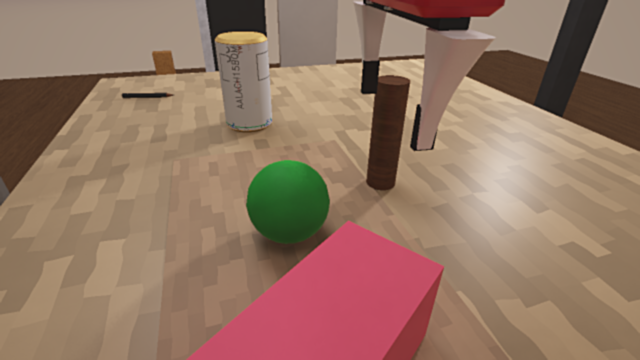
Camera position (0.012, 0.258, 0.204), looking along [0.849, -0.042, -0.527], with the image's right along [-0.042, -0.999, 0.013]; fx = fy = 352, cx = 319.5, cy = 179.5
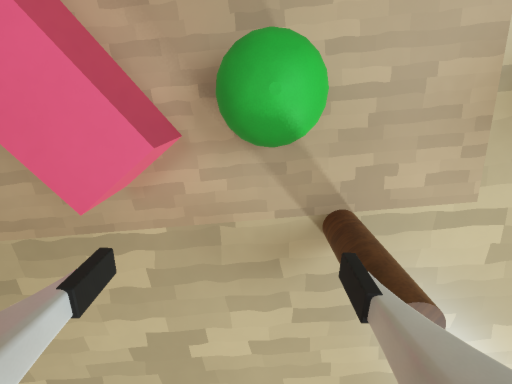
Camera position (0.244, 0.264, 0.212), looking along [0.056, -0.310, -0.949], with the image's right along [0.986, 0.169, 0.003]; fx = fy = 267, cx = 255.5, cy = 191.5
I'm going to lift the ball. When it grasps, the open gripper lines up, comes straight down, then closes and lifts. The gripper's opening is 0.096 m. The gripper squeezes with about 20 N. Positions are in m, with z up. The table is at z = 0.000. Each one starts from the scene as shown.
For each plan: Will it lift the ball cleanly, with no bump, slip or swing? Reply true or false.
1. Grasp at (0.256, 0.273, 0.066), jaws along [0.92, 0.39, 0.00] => false
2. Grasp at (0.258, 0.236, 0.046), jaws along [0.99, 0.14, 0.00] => false
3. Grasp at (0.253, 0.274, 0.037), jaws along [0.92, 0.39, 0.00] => true
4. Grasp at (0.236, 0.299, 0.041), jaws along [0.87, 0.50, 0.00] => false
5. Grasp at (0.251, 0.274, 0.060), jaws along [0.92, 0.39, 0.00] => false
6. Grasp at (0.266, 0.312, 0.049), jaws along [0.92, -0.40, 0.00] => false
